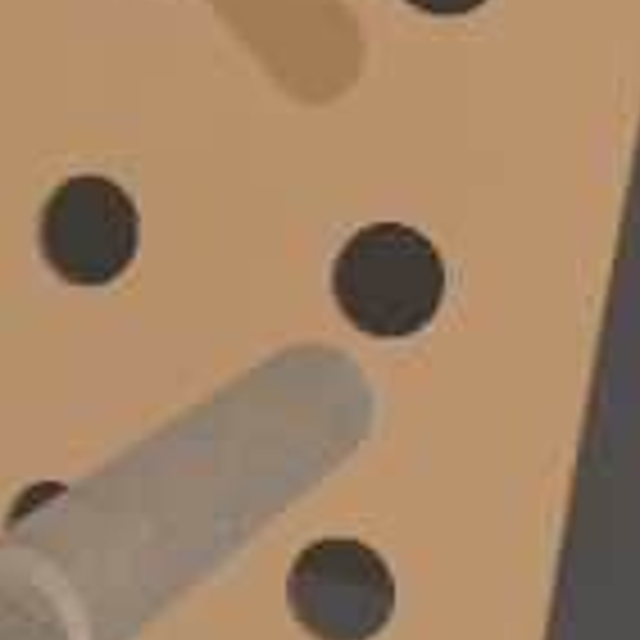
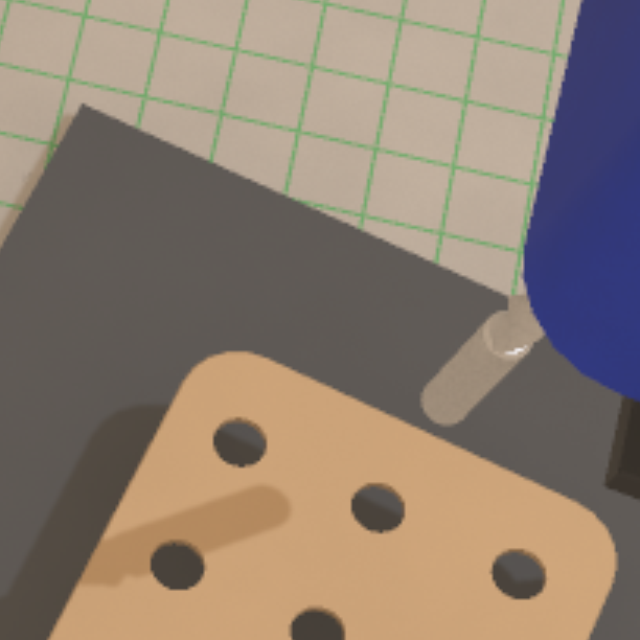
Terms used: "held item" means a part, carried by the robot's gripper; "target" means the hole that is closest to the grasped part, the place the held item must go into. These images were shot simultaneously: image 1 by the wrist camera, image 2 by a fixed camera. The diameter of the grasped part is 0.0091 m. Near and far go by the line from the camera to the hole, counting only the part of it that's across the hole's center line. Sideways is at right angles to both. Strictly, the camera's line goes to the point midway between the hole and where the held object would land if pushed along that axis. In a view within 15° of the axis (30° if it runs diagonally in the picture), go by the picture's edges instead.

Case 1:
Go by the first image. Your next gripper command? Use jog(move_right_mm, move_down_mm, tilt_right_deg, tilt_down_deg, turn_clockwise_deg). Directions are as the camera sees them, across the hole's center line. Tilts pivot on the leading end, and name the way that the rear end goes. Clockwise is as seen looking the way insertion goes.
jog(-4.6, -4.8, 7, -7, 0)
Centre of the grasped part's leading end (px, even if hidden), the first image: [318, 400]
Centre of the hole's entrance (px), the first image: [387, 280]
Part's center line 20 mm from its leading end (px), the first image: [197, 489]
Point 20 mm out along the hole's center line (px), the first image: [330, 304]
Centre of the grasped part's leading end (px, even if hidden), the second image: [443, 403]
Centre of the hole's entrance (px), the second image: [378, 507]
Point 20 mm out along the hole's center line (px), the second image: [395, 465]
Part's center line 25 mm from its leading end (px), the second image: [480, 364]
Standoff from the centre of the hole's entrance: 41.2 mm
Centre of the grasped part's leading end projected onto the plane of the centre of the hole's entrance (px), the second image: [406, 493]
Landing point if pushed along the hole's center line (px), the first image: [438, 330]
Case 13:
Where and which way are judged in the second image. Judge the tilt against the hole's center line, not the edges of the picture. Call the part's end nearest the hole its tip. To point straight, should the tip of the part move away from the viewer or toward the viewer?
toward
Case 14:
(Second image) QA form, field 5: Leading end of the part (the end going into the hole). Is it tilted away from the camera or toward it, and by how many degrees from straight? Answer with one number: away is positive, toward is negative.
6.3°
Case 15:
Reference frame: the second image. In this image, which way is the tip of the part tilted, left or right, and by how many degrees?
Left, 7.8 degrees
